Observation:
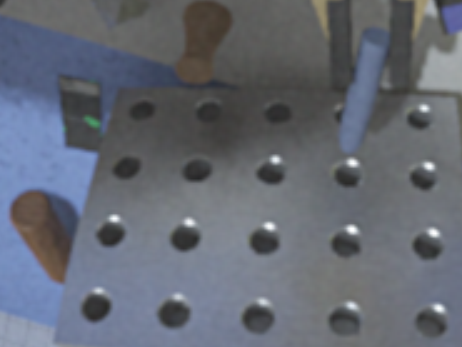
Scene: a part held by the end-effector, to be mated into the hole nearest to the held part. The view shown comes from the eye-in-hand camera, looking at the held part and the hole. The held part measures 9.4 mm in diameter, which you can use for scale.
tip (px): [349, 147]
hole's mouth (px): [347, 174]
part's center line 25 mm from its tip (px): [361, 98]
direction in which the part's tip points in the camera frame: [-0.19, 0.60, 0.78]
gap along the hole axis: 13.4 mm
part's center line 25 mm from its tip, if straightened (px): [352, 102]
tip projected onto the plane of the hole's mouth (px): [347, 167]
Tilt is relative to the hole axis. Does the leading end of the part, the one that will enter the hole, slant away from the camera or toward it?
toward
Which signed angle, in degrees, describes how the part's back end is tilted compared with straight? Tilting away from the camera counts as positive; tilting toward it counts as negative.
+6°
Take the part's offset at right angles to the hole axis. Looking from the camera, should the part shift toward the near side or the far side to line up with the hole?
Near side
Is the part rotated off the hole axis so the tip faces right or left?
left
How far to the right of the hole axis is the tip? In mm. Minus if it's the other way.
-0.3
